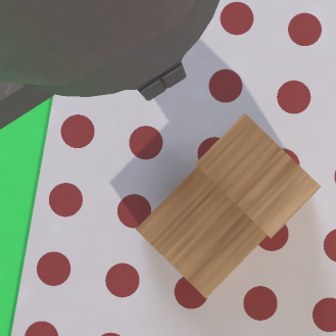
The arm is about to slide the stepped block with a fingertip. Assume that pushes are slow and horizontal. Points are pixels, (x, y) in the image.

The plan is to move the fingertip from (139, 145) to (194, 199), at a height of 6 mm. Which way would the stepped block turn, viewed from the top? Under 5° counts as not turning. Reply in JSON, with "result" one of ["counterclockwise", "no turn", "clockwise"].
{"result": "counterclockwise"}
